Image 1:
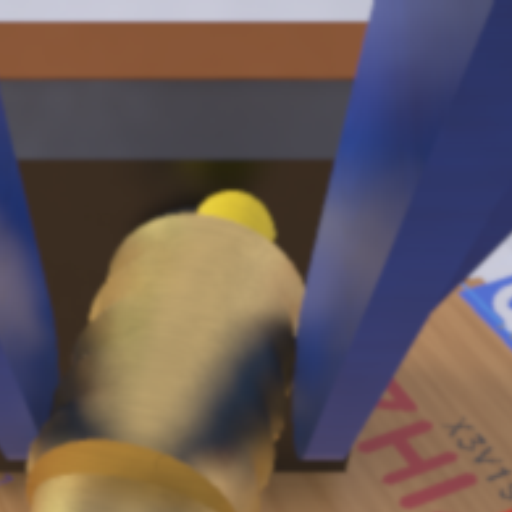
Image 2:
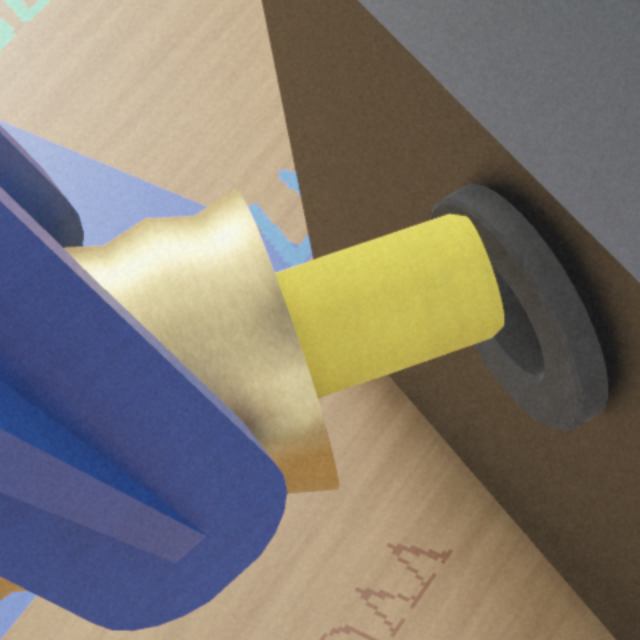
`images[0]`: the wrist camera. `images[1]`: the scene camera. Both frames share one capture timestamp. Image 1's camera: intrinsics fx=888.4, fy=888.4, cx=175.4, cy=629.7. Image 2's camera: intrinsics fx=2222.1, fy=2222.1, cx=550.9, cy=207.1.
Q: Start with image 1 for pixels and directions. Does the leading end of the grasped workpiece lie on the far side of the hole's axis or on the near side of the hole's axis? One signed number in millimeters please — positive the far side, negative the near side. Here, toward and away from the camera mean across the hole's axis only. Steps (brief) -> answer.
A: Image 1: tip at (235, 225), hole at (198, 292)
Image 2: tip at (483, 271), hole at (501, 317)
Let g be the gap along the axis, d the offset away from image 1's camera, and s the offset to the right in image 1
s ≈ 5.8 mm
In image 1 it looks -8.5 mm out along the axis: 0.61 g + 0.79 d - 0.03 s = -8.5
In image 2 it looks -0.6 mm out along the axis: 0.95 g + 0.25 d - 0.2 s = -0.6
Solving: g = 4.2 mm, d = -13.8 mm
So: -13.8
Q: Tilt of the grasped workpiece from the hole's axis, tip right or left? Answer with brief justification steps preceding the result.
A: Tip at (235, 225)
30 mm back along its center line: (183, 375)
If it were straight, that would be at (244, 377)
The difference has a component of 60.6 px left
At about 8.23 px/mm, that's 60.6 / 8.23 = 7.4 mm
Its rear end leans asin(7.4 / 30) = 14° that way, so its tip points right
So: Right
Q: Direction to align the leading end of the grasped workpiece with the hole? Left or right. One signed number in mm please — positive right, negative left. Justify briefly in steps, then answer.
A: Tip at (235, 225), hole at (198, 292)
Gap along the axis ≈ 4.1 mm
Pushed straight in, it lands at (234, 207)
Its miss has a component of 38.9 px right
Scale that way ≈ 6.77 px/mm
Offset = 38.9 / 6.77 = 5.7 mm
So: -5.7
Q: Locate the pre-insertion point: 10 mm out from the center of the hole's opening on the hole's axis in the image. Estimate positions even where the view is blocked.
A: (199, 336)
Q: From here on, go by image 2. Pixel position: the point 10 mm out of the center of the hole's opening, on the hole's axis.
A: (410, 370)
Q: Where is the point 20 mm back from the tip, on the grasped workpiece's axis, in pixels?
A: (259, 348)
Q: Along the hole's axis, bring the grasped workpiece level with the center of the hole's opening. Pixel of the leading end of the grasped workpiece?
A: (522, 249)
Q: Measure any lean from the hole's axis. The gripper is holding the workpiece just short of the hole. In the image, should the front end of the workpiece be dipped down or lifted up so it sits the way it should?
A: up
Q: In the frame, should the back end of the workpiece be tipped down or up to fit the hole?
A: down
